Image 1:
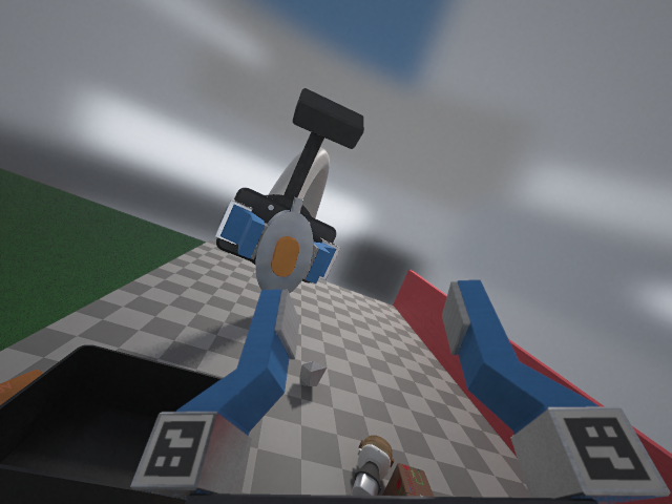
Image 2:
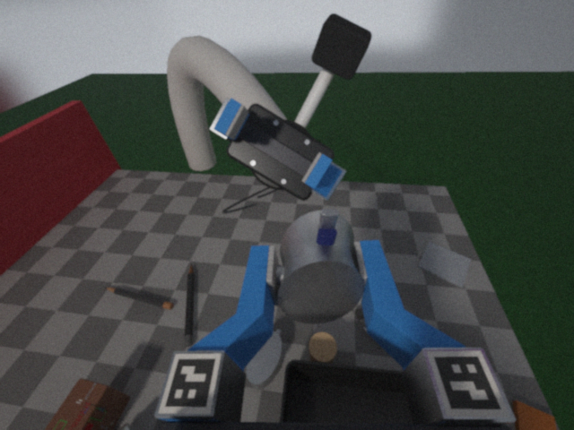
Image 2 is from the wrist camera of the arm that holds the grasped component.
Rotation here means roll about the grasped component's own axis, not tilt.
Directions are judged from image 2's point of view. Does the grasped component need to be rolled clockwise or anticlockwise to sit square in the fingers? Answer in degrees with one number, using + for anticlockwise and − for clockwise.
8
